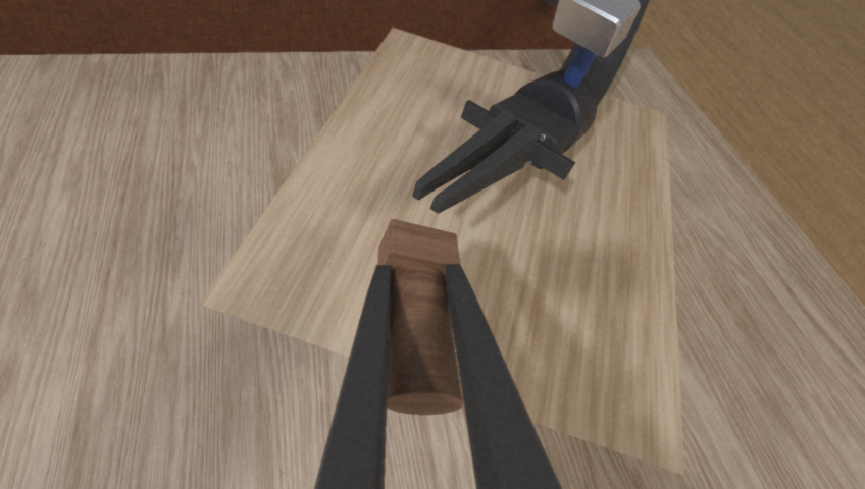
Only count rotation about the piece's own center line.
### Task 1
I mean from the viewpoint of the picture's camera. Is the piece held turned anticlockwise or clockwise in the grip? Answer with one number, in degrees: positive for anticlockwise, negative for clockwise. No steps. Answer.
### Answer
-18.8
